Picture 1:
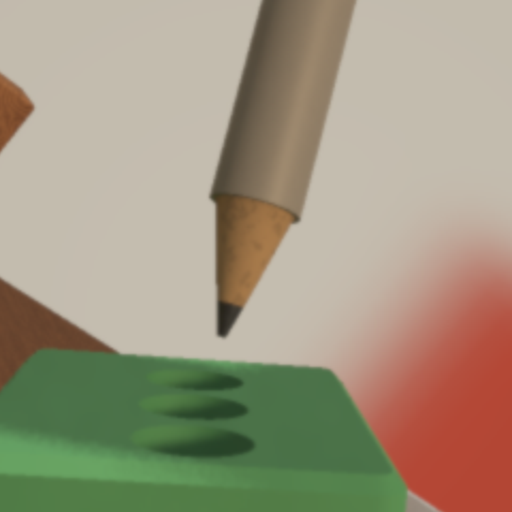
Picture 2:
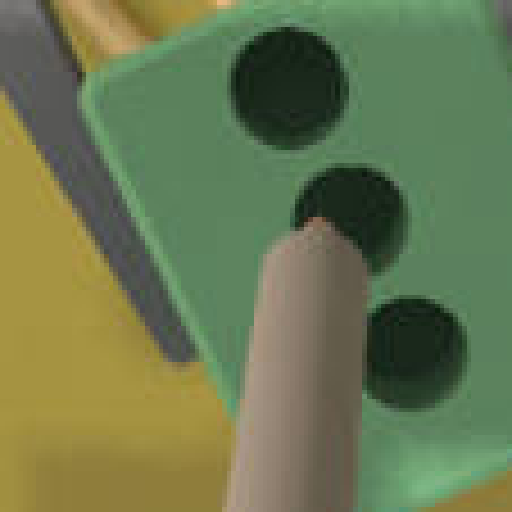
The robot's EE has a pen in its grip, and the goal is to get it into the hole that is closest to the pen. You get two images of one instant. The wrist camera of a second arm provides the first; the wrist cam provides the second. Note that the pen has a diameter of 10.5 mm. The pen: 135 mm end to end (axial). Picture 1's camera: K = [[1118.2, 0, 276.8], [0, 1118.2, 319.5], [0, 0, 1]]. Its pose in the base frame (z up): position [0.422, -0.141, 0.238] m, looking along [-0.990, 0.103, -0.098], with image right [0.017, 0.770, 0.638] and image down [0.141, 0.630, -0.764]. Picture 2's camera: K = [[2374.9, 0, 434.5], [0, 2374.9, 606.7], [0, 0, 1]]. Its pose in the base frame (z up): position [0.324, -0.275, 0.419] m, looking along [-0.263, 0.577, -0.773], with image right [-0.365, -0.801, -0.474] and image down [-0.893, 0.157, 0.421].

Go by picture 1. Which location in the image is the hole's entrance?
(194, 406)
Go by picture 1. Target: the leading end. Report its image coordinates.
(221, 337)
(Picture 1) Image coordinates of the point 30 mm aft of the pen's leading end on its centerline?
(288, 81)
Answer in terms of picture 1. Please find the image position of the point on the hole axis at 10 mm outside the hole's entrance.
(200, 319)
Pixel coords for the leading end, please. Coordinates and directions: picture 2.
(321, 218)
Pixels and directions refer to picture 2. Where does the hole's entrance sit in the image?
(350, 223)
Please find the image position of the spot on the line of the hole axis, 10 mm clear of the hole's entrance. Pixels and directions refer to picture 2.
(354, 233)
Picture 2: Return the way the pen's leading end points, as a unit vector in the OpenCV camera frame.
[0.00, -0.53, 0.85]
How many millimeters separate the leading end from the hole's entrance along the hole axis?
8.6 mm
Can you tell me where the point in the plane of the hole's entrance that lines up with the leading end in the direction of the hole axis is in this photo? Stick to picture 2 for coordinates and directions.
(319, 210)
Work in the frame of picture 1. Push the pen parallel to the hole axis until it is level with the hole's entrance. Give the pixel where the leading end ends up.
(215, 413)
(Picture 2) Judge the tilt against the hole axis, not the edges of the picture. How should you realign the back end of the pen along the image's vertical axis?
Tilt it up
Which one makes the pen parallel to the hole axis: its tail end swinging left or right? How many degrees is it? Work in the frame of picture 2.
right, 4 deg
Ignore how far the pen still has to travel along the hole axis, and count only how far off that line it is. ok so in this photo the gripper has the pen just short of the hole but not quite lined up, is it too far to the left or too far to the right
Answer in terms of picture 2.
too far to the left
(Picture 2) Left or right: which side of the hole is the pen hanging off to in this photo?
left
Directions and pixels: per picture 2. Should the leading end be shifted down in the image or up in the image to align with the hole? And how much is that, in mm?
down, 1.4 mm
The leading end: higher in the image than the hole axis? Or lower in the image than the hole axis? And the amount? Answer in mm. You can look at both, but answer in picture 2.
higher, 1.4 mm
